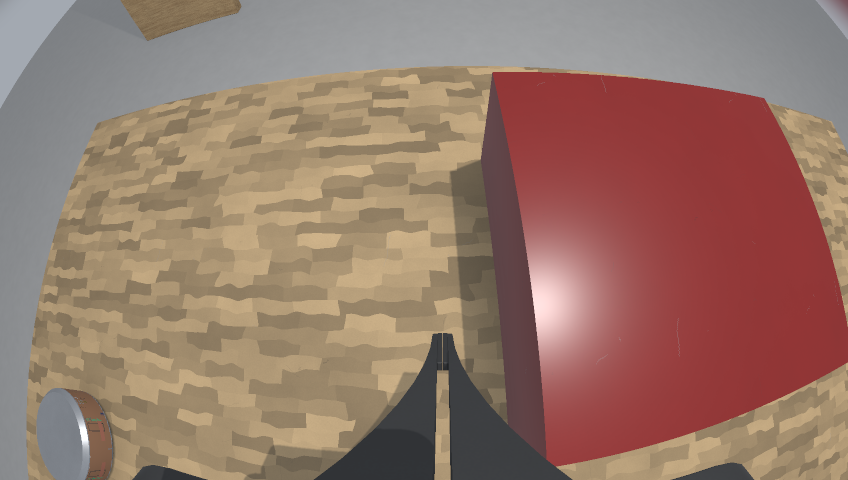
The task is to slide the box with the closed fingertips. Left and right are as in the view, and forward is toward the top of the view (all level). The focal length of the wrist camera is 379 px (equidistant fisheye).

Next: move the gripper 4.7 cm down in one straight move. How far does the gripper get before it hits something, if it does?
All the way
